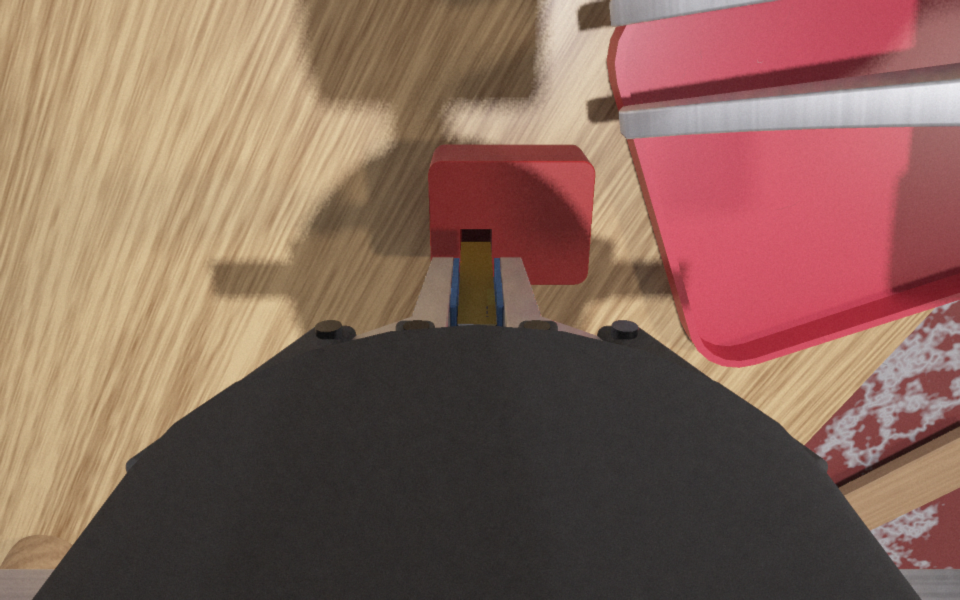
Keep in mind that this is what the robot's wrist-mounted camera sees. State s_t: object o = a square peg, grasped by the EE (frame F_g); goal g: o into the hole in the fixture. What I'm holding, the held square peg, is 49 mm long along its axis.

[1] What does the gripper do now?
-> It's lined up and straight, so push it straight in.
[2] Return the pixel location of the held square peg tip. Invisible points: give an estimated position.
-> (475, 255)
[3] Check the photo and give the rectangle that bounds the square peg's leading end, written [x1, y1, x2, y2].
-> [462, 243, 488, 267]
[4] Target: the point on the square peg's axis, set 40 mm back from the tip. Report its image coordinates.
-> (476, 321)
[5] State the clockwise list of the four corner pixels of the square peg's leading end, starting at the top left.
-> (462, 243), (488, 243), (488, 267), (462, 267)
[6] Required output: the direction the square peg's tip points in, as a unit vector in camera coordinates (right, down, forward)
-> [-0.01, -0.41, 0.91]
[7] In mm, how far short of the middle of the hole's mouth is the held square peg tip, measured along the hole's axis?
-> 9.1 mm
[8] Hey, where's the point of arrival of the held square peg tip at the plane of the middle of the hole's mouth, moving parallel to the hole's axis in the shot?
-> (475, 244)
